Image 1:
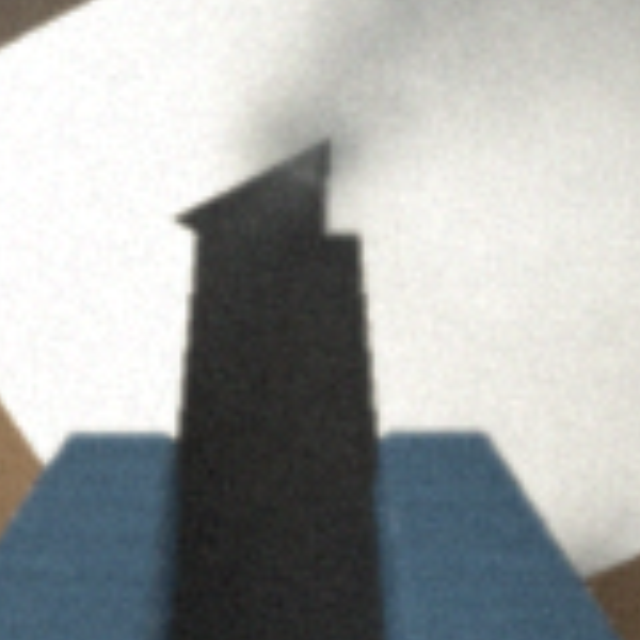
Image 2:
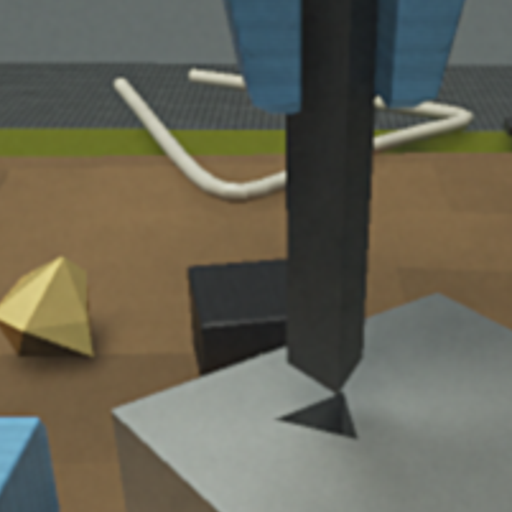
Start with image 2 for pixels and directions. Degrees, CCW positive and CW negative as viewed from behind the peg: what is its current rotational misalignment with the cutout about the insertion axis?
-28°

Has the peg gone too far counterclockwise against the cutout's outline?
No

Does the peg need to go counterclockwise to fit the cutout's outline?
Yes
